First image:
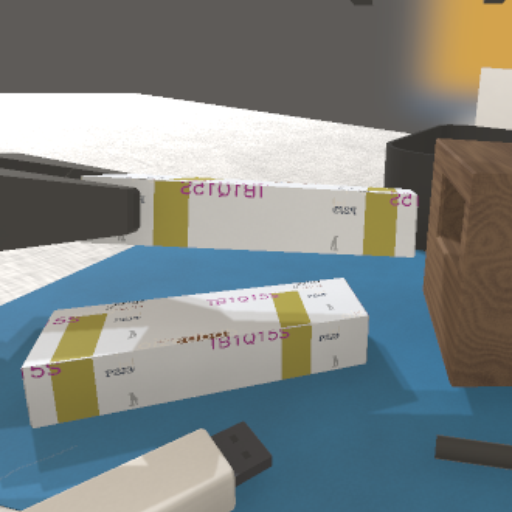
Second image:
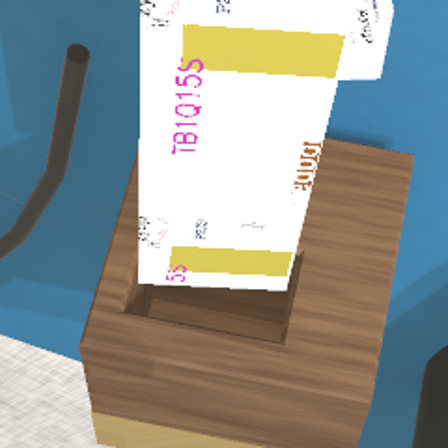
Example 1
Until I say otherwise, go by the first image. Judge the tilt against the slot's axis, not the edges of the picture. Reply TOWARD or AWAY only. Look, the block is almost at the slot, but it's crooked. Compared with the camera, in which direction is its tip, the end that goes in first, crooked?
TOWARD
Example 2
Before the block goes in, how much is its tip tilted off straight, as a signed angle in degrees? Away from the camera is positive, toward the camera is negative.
-3°
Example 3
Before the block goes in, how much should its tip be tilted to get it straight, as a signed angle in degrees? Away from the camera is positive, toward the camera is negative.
+3°
